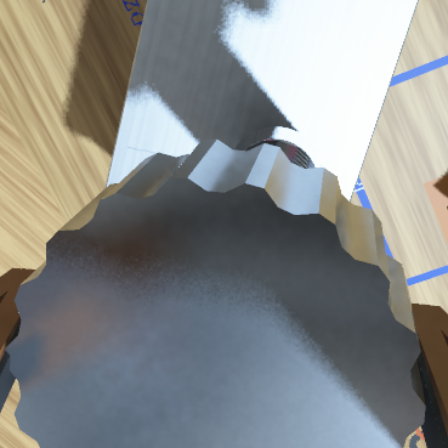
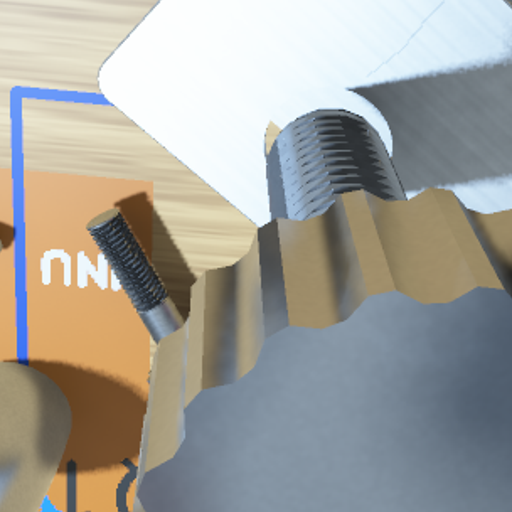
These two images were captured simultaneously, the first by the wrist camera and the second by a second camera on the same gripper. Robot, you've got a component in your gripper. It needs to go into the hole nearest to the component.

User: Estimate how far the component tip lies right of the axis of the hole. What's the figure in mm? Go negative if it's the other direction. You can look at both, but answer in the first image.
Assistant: 0.0
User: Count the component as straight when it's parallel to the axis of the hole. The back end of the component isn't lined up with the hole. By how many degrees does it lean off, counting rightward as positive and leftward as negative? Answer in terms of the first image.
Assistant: -5°
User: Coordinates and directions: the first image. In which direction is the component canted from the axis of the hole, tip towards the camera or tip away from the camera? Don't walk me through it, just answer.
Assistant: Away
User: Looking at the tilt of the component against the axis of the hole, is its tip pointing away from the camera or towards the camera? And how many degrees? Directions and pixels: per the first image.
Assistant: 7° away
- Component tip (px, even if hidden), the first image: (275, 179)
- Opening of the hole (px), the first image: (275, 170)
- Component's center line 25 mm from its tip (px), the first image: (263, 214)
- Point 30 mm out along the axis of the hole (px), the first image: (274, 228)
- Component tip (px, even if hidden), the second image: (327, 164)
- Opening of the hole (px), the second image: (328, 148)
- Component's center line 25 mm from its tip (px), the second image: (344, 230)
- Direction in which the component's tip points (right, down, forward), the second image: [-0.14, -0.32, 0.94]
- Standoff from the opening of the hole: 6.6 mm
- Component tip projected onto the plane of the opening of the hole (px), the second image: (329, 149)
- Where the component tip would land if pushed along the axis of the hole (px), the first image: (275, 168)
